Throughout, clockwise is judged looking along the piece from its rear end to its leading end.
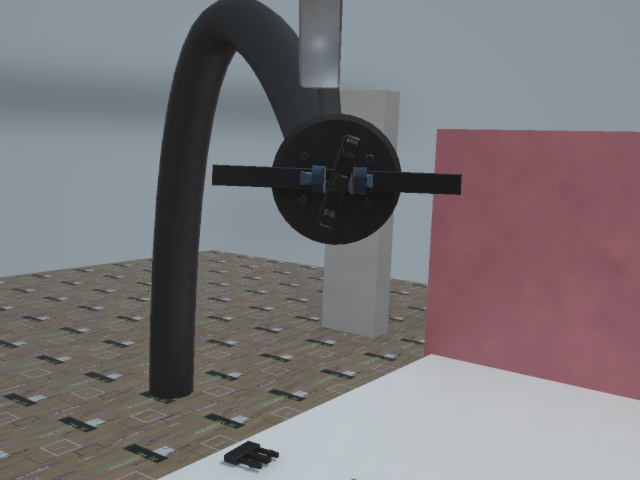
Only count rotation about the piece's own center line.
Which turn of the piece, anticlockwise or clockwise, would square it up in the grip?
Clockwise
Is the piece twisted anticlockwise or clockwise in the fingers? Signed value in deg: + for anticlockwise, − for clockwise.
15.4
